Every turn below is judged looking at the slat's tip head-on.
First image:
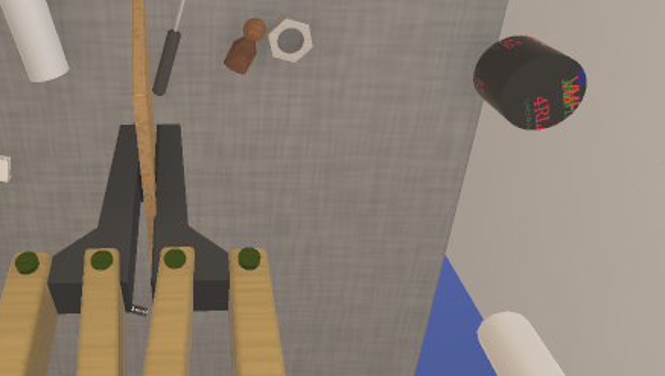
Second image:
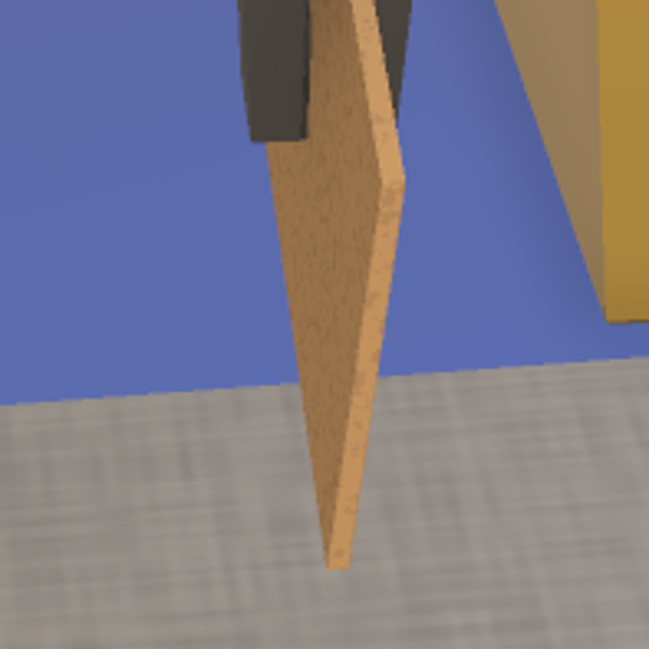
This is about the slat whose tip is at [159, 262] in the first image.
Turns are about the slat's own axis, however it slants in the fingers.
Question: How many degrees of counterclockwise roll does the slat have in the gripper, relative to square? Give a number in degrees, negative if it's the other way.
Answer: -4

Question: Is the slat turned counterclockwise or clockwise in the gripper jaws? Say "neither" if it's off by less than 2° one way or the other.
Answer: Clockwise
